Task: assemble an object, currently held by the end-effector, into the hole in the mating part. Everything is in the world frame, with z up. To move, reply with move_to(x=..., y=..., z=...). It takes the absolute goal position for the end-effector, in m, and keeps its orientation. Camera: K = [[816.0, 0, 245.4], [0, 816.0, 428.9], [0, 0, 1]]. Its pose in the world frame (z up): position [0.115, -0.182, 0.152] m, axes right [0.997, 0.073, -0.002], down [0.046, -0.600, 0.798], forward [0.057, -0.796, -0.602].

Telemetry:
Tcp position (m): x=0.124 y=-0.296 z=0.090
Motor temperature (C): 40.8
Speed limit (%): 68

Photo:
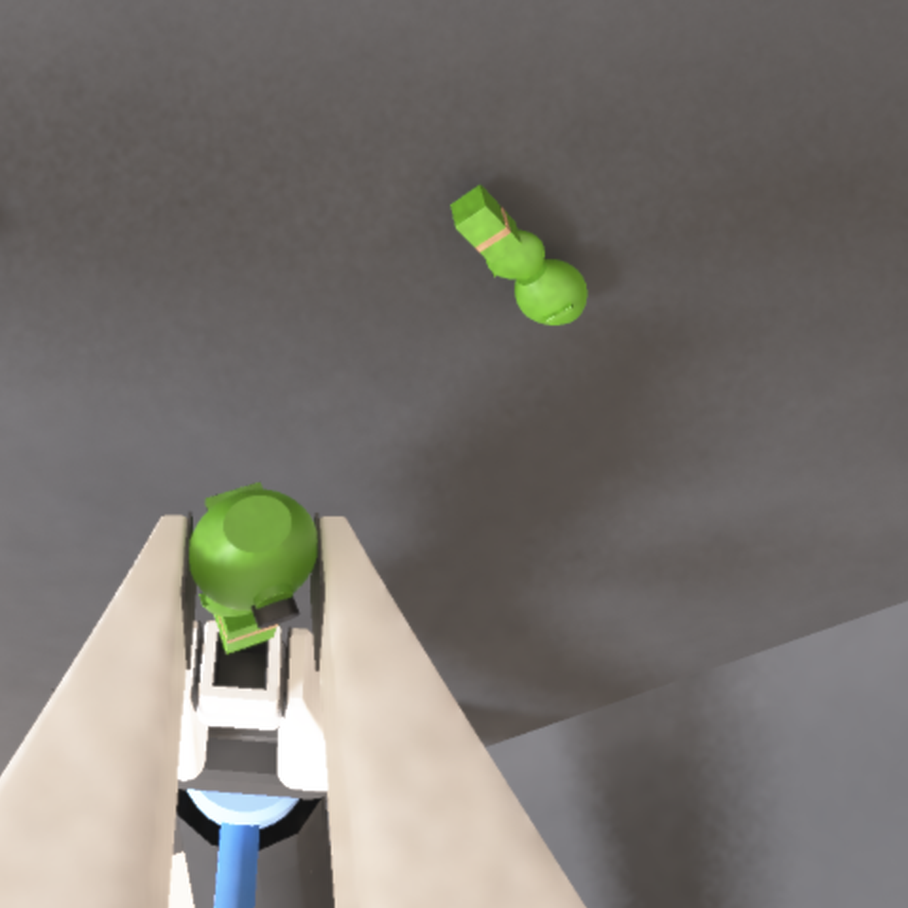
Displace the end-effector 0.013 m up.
move_to(x=0.124, y=-0.296, z=0.103)
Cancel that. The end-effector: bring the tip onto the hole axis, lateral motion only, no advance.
move_to(x=0.124, y=-0.296, z=0.092)
